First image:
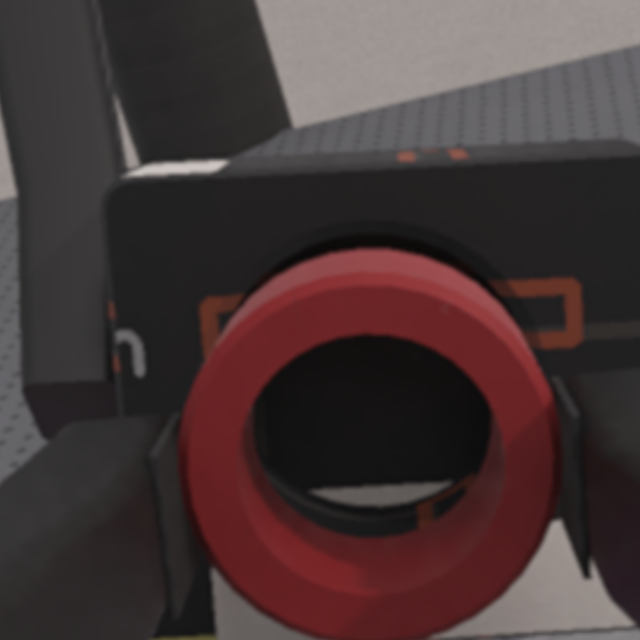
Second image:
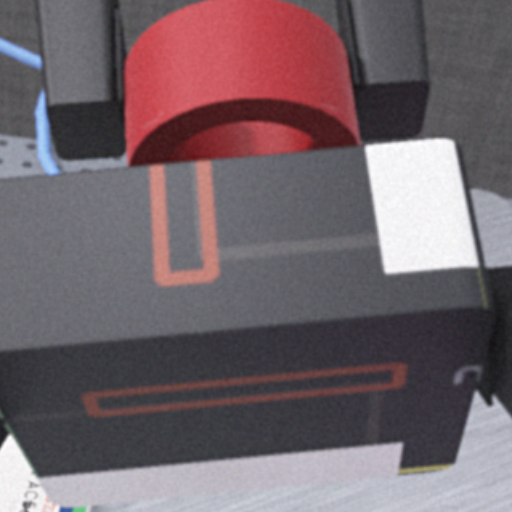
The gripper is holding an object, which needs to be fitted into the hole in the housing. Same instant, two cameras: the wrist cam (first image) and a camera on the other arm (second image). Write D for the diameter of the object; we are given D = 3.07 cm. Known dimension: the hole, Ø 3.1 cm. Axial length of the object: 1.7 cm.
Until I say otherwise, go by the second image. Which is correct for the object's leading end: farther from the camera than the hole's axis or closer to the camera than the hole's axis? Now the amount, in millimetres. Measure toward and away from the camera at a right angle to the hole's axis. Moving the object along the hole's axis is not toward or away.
0.2 mm closer
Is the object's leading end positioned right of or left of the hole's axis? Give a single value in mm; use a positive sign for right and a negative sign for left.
0.0
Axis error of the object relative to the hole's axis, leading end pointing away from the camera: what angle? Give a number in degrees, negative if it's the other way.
0
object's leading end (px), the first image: (372, 422)
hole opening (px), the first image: (373, 396)
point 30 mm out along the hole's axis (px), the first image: (371, 468)
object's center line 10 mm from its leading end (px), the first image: (371, 447)
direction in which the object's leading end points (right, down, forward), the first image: [-0.04, -0.20, 0.98]
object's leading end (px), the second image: (245, 171)
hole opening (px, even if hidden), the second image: (253, 256)
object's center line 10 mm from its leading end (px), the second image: (240, 111)
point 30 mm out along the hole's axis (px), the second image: (236, 71)
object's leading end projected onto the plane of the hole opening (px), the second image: (253, 256)
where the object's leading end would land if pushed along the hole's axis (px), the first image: (372, 394)
